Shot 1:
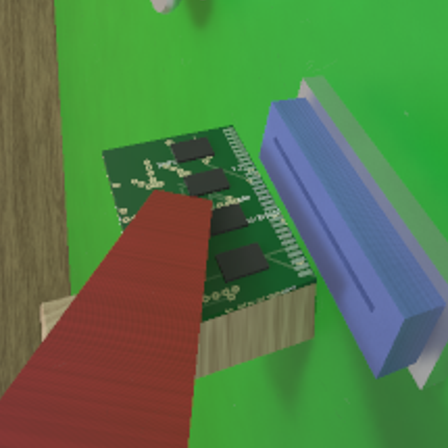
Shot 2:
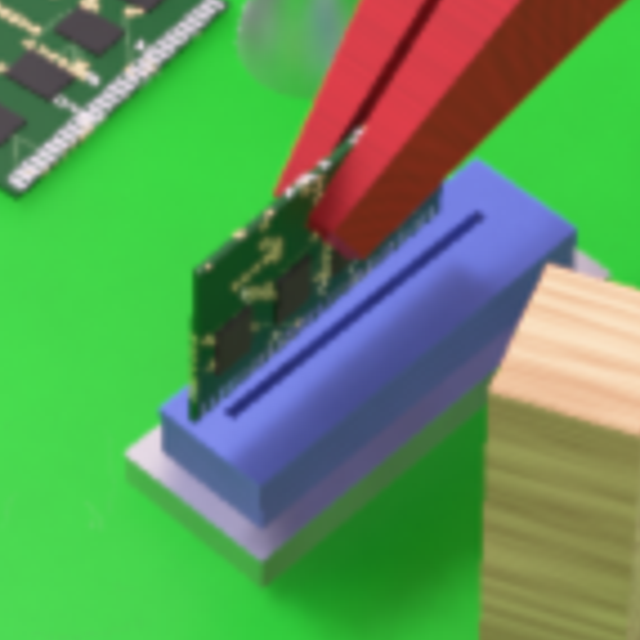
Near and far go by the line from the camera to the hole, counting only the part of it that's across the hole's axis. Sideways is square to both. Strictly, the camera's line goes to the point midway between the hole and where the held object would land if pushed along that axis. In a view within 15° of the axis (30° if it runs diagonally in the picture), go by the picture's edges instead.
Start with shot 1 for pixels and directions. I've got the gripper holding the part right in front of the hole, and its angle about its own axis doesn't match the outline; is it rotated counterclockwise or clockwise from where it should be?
It's rotated 2.5° counterclockwise from where it should be.

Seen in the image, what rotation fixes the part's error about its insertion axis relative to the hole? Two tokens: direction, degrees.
clockwise 2.5

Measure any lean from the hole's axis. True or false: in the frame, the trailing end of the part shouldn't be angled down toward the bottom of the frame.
True

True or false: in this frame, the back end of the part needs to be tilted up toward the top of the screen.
True

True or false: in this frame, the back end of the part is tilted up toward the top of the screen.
False

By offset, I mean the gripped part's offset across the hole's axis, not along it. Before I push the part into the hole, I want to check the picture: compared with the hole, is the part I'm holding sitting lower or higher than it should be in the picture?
higher

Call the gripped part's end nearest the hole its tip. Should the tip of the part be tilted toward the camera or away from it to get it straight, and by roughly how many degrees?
Away from the camera, 3.0°

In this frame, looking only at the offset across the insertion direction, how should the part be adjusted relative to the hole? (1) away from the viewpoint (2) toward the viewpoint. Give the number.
2

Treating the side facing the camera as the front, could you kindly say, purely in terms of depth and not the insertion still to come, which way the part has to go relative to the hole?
Toward the front

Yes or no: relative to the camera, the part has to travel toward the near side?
Yes
